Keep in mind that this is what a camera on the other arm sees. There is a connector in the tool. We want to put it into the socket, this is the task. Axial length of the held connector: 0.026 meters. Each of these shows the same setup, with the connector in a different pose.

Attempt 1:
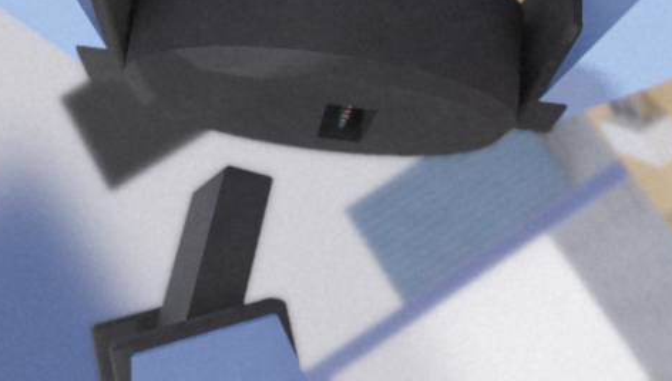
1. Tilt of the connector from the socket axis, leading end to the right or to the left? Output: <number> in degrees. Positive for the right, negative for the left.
5
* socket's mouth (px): x=344, y=125

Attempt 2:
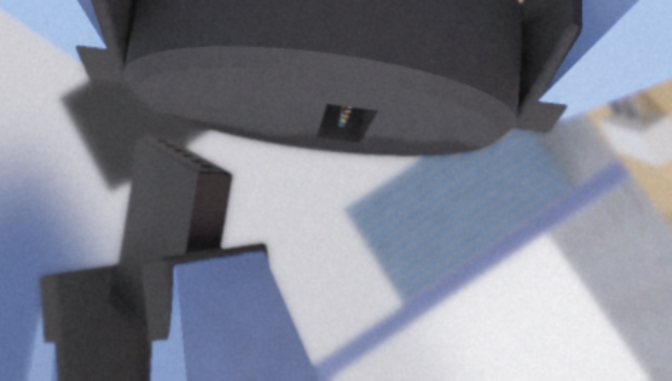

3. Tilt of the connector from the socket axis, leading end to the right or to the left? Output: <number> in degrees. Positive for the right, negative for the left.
1

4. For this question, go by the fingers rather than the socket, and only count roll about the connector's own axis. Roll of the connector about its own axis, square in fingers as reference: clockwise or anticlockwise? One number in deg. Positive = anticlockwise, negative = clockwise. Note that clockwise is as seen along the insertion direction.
6
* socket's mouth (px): x=344, y=125

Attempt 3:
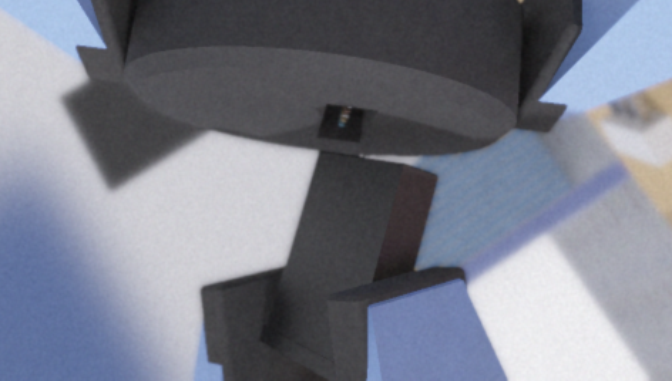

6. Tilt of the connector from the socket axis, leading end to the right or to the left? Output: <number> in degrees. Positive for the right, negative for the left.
9

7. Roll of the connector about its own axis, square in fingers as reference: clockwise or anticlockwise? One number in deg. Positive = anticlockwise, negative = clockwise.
4
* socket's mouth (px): x=344, y=125

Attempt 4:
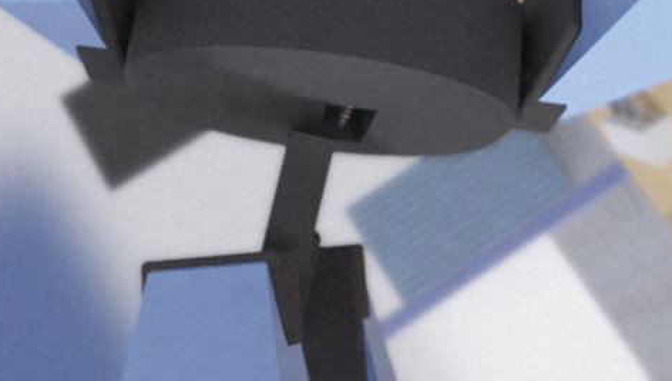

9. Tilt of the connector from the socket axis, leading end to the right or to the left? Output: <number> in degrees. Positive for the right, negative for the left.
6

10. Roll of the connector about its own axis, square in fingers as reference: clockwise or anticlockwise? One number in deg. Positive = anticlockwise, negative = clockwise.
-22
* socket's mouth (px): x=344, y=125

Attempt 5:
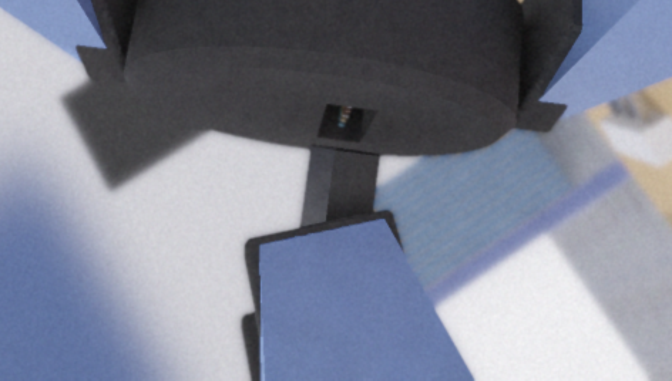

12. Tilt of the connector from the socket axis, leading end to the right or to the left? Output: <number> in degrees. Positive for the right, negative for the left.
1

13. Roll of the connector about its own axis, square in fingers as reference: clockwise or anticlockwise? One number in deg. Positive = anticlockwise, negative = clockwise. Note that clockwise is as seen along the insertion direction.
-7
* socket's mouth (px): x=344, y=125

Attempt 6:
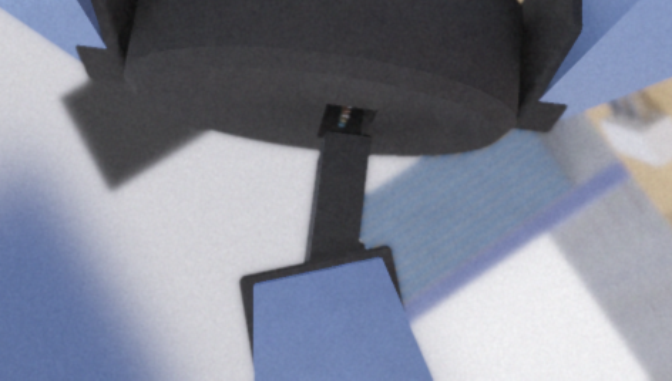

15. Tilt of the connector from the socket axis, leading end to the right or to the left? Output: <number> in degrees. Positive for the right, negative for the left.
0

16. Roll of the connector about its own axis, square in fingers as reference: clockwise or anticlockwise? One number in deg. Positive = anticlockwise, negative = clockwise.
0
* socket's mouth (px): x=344, y=125

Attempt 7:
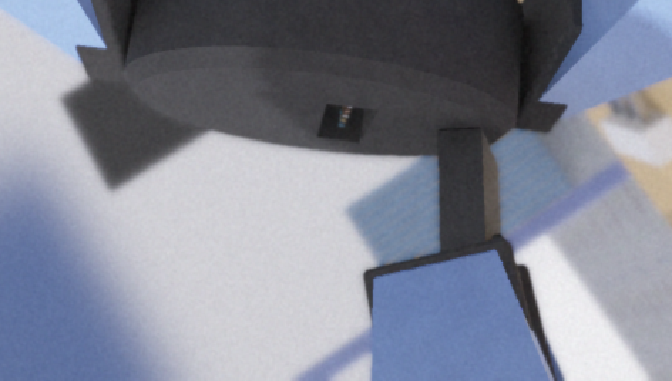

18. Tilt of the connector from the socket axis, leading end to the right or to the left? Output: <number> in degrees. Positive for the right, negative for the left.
-6

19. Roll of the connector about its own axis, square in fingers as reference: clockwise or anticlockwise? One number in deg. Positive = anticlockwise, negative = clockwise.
0
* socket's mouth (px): x=344, y=125

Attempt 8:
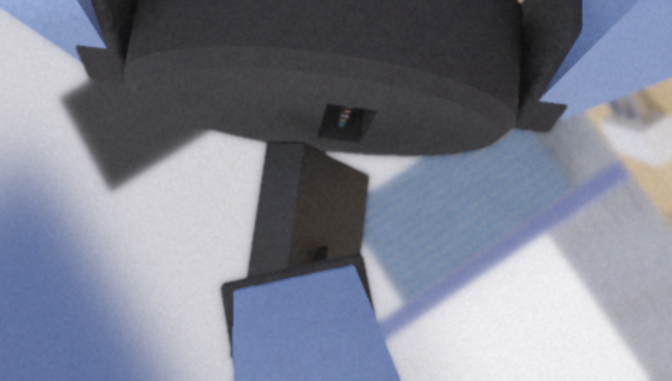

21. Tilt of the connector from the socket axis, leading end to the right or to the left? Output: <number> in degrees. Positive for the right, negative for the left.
0

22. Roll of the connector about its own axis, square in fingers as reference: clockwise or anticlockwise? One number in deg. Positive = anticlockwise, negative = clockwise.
30
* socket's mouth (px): x=344, y=125
